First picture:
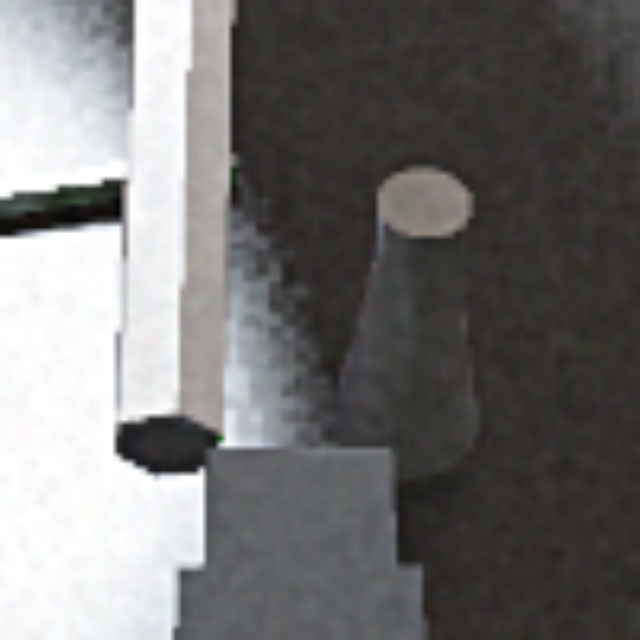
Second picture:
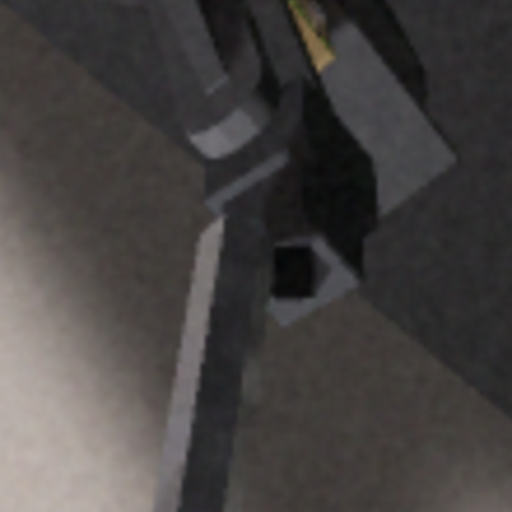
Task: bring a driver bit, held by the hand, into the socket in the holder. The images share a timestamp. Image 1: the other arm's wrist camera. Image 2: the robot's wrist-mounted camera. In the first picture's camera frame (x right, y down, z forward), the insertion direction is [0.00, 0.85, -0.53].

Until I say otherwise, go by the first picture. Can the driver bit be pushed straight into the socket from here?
No. Tilt the driver bit's back end 6 deg away from the camera, pivoting on its leading end. Twist it 18 deg counterclockwise, as seen from its back end. Move the driver bit 8.8 mm right. Then push it straight in.
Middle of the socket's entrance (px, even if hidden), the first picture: (300, 496)
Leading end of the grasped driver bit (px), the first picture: (167, 451)
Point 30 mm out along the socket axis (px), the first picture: (302, 169)
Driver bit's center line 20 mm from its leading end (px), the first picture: (174, 210)
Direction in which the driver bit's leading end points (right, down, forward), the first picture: [0.00, 0.90, -0.44]
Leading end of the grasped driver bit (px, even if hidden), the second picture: (238, 239)
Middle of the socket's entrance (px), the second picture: (292, 273)
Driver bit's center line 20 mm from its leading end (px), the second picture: (218, 373)
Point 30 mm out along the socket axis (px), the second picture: (295, 464)
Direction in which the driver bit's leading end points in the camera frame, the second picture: [0.14, -0.77, 0.62]
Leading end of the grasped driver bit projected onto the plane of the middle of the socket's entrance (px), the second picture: (239, 221)
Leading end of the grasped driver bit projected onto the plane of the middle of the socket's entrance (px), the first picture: (165, 489)
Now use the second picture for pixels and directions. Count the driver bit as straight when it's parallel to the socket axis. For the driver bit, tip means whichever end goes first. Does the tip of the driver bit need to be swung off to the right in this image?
No.
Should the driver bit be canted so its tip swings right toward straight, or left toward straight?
Left
